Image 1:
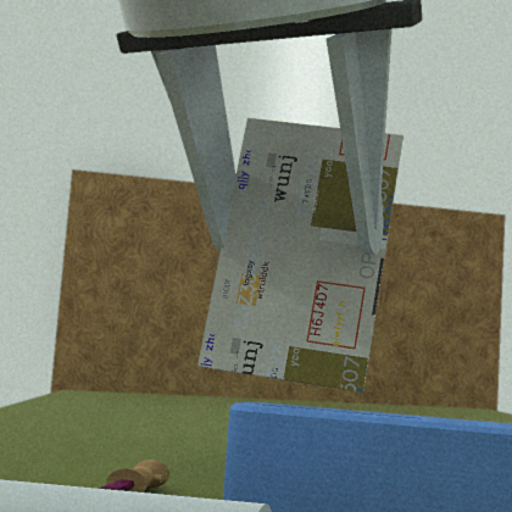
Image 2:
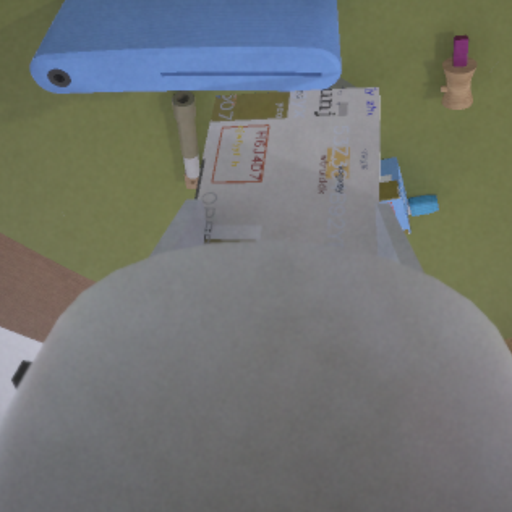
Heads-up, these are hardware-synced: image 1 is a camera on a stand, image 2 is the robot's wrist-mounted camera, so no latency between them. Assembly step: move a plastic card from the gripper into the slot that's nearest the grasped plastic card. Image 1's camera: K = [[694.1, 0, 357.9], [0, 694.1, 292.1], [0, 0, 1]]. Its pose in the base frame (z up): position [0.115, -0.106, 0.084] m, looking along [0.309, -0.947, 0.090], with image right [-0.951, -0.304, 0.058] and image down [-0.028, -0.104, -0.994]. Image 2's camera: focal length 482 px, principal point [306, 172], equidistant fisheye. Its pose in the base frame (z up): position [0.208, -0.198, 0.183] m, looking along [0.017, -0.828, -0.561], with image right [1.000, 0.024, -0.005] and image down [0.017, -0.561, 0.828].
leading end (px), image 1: [279, 379]
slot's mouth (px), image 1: [333, 410]
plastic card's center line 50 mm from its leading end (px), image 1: [306, 228]
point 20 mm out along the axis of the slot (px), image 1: [337, 345]
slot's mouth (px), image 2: [239, 73]
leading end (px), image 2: [294, 91]
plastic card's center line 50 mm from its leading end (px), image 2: [278, 238]
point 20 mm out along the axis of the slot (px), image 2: [233, 118]
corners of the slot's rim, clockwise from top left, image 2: [161, 72], [320, 72], [319, 76], [162, 76]
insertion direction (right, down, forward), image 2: [0.00, -0.83, 0.56]
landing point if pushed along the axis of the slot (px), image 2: [295, 73]
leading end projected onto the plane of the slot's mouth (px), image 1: [277, 406]

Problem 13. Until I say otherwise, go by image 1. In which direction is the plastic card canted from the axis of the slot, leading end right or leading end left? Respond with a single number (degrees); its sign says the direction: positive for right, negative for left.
-6

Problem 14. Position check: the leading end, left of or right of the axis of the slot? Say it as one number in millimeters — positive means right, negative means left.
-17.6

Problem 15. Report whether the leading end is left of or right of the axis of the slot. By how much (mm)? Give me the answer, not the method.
left, 17.6 mm

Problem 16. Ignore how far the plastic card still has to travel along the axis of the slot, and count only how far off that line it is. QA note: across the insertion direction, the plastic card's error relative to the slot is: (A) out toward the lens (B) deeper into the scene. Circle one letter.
B

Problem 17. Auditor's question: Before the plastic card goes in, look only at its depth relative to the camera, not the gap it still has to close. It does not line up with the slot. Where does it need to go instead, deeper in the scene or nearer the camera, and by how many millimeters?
Nearer the camera, 6.4 mm

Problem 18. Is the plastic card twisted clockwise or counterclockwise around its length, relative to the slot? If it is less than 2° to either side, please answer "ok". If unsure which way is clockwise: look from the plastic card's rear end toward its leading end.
counterclockwise

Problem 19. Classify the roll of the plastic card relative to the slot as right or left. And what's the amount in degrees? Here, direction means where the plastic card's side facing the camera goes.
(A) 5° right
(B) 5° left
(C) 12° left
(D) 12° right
D

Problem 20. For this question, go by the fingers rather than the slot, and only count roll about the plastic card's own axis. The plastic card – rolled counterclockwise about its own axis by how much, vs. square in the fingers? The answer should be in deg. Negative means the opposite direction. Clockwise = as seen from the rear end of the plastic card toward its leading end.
12

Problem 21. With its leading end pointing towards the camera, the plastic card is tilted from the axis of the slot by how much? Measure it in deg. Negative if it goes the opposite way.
4

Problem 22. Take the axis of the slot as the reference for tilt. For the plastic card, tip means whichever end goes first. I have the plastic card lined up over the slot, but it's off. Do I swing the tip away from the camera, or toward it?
Away from the camera.

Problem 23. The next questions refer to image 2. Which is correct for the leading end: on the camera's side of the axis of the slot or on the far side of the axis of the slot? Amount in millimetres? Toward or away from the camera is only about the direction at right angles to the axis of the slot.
camera's side, 2.3 mm
